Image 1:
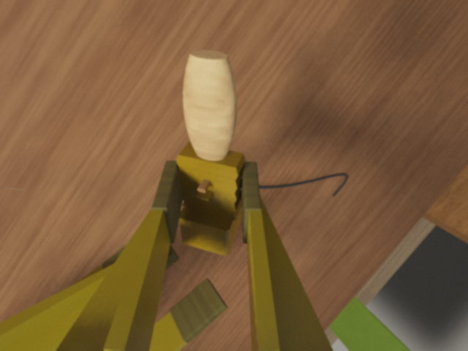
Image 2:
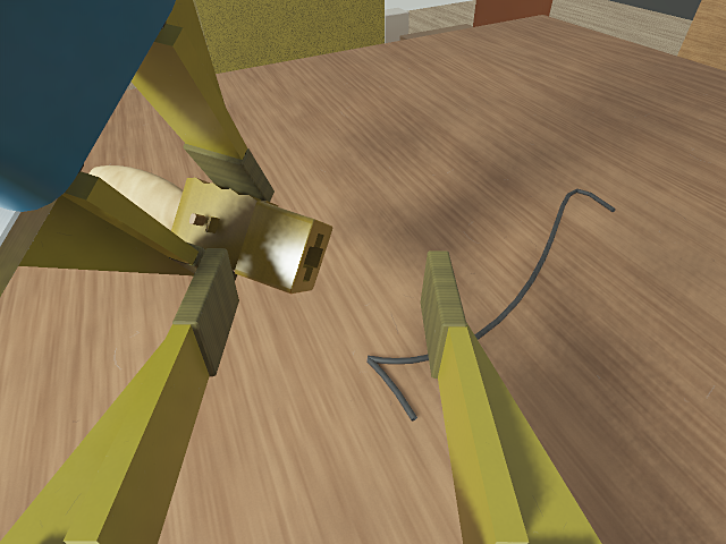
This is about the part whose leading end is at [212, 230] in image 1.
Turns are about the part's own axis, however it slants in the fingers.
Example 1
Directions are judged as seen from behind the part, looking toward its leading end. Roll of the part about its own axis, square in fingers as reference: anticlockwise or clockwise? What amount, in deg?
clockwise, 17°
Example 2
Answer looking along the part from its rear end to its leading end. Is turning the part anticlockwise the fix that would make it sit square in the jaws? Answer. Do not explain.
yes
